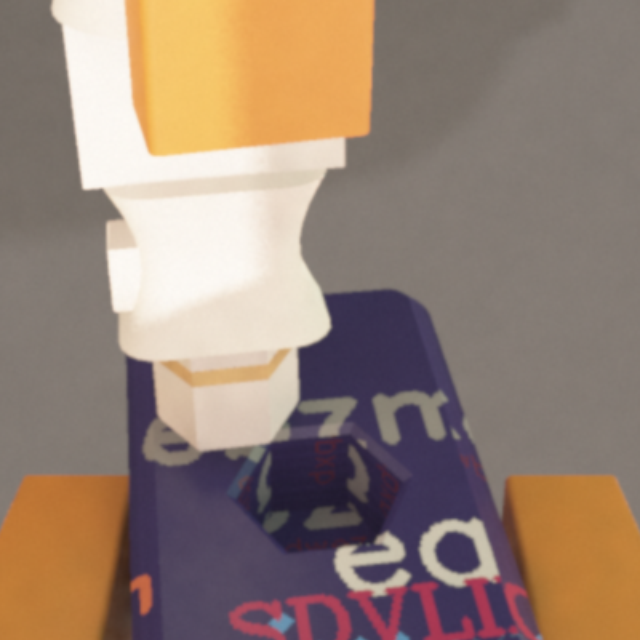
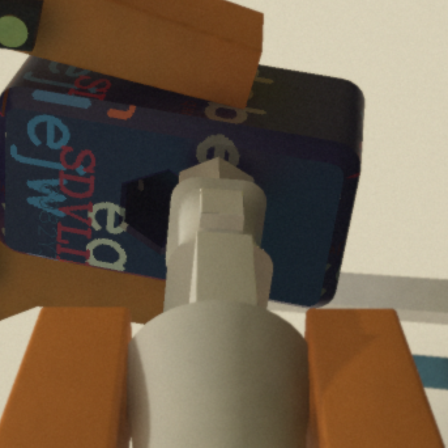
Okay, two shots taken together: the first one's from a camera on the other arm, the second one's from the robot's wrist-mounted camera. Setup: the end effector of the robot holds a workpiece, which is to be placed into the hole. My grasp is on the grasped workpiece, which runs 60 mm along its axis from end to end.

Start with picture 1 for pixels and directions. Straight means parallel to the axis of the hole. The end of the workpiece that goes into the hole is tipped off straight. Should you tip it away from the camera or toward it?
away
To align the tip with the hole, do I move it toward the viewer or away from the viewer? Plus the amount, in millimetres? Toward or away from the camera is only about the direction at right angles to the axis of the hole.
6.0 mm toward
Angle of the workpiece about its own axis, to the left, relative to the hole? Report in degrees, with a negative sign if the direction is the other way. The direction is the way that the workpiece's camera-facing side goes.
-1
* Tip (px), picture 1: (229, 412)
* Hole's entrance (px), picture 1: (320, 484)
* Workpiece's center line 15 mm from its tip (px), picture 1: (218, 248)
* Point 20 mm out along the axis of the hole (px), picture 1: (324, 283)
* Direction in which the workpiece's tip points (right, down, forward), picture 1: [0.03, 0.91, 0.41]
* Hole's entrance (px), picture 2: (164, 212)
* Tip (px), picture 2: (214, 190)
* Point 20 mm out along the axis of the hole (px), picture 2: (131, 306)
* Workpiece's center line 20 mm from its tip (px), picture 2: (216, 287)
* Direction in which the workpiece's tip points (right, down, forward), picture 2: [-0.01, -0.45, 0.89]
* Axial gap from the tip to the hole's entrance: 2.0 mm
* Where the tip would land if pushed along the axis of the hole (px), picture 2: (216, 182)
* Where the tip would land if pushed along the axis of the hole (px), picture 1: (229, 430)
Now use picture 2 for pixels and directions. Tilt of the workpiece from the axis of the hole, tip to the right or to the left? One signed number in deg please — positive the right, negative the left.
-9
